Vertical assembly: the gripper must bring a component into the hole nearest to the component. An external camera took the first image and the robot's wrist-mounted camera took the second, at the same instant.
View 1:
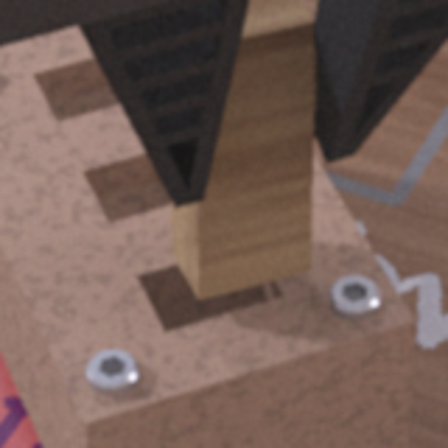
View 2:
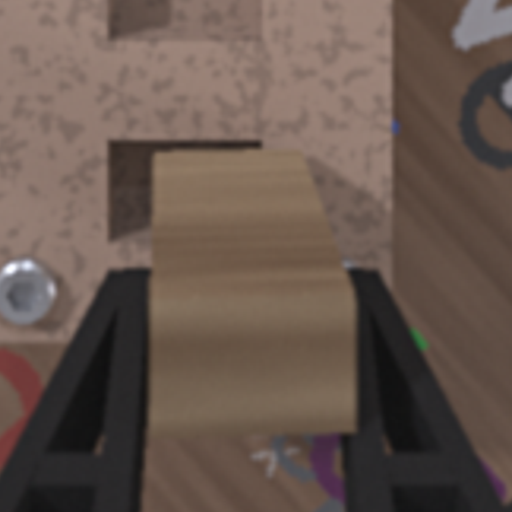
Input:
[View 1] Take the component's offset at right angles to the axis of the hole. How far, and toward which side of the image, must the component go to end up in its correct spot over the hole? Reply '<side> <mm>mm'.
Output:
left 4mm
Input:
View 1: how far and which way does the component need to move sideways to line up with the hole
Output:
4 mm left
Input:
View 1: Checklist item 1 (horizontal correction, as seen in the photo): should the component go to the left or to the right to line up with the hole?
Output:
Left
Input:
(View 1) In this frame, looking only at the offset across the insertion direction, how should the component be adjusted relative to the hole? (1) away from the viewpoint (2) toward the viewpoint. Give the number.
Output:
2
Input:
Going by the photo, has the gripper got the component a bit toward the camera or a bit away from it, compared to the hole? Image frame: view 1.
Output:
A bit away from the camera, 2 mm.
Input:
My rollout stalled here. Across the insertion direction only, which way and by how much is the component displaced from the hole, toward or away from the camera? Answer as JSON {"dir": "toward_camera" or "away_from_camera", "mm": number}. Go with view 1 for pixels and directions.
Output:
{"dir": "away_from_camera", "mm": 2}
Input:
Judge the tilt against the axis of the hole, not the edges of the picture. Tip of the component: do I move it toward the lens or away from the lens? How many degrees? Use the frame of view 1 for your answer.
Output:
Away from the lens, 7.0°
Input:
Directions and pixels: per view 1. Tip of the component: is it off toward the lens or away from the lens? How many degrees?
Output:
Toward the lens, 7.0°
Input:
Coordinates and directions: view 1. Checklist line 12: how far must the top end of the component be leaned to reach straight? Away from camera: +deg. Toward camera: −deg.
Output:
-7.0°
